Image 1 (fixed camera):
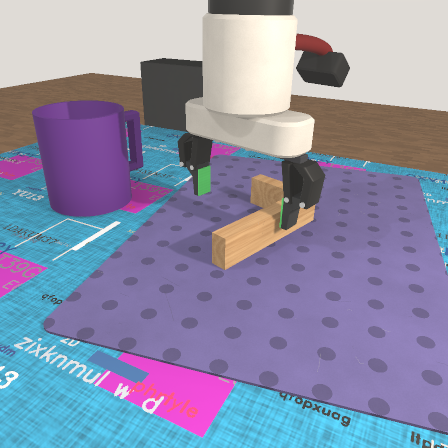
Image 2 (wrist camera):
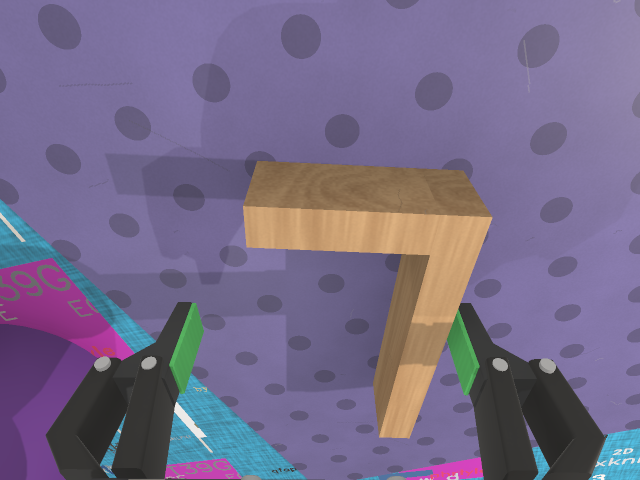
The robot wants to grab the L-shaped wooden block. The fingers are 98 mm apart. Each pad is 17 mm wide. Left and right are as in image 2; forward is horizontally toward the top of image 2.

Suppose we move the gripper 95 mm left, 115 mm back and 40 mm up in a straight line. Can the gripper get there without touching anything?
No
